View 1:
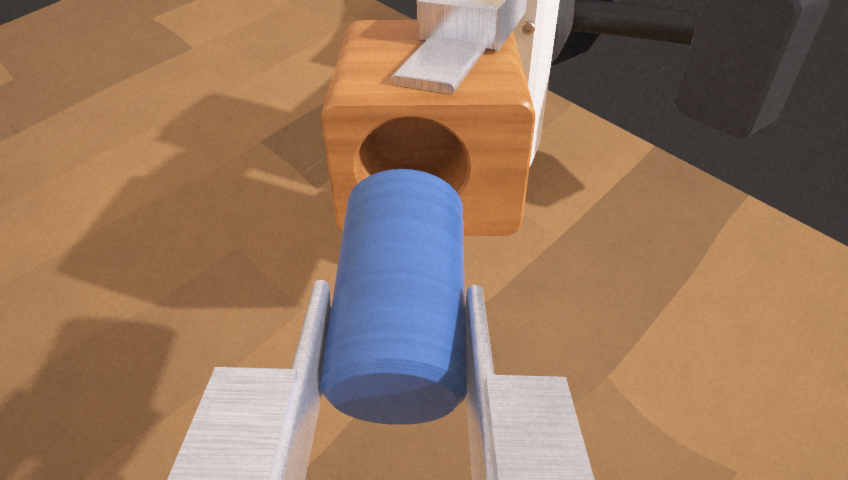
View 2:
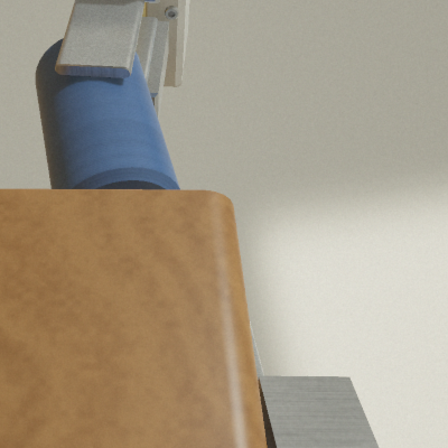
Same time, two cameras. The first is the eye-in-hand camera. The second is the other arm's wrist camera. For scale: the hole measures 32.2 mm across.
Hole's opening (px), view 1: (412, 169)
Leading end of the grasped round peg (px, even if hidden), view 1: (405, 205)
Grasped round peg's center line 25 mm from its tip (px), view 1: (400, 284)
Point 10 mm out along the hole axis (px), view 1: (411, 189)
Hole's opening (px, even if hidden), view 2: (111, 289)
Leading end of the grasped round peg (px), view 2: (121, 218)
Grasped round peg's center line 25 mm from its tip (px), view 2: (103, 142)
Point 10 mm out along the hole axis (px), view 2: (111, 250)
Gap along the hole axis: 20 mm
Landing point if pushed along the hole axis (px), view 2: (121, 292)
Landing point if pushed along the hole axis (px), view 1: (408, 162)
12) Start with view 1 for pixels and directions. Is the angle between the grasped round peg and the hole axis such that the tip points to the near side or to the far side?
Near side
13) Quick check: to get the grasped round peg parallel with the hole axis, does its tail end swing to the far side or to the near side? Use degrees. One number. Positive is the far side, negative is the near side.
-10
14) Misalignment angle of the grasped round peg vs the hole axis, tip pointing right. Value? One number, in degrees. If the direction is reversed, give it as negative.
0
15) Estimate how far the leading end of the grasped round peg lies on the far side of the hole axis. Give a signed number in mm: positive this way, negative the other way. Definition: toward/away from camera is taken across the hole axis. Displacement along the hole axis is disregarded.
-2
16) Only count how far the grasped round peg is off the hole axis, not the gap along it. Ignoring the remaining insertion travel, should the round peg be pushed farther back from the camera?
Yes.
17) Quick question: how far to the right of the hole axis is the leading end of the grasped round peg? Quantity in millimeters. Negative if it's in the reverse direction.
-1
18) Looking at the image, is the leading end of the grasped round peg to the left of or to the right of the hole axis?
Left
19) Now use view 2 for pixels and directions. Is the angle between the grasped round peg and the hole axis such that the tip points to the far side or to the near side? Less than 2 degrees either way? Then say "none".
none
